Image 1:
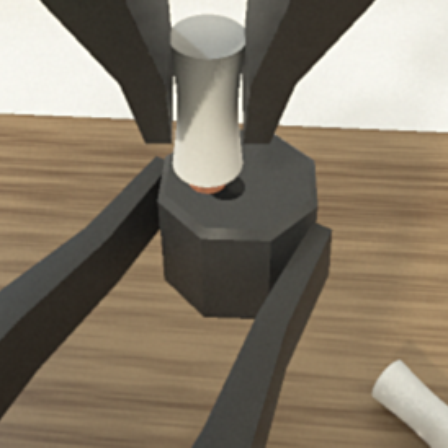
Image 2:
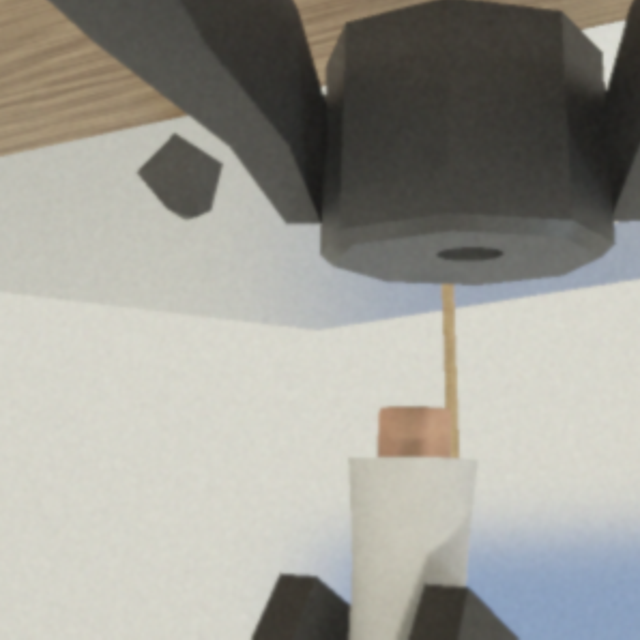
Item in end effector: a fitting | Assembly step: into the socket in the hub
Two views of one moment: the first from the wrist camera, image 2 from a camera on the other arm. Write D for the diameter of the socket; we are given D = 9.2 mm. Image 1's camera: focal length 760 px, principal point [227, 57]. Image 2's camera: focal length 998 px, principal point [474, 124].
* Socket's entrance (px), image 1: [226, 187]
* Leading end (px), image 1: [207, 180]
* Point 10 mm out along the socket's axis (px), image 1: [226, 156]
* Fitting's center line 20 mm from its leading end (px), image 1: [207, 106]
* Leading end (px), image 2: [415, 408]
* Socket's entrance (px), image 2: [470, 254]
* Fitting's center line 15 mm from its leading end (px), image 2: [410, 555]
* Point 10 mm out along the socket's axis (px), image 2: [471, 329]
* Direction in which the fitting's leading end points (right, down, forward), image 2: [0.02, -0.94, 0.34]
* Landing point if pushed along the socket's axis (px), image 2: [415, 222]
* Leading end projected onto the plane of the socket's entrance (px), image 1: [209, 248]
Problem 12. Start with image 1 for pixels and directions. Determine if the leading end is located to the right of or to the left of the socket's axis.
Left
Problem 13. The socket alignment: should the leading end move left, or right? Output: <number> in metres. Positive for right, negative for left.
0.004
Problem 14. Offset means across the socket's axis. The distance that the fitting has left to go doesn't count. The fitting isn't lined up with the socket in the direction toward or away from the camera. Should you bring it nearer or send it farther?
Farther
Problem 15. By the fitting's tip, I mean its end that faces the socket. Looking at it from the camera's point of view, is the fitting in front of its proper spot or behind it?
front
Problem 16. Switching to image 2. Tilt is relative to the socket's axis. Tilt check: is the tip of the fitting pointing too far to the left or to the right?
right
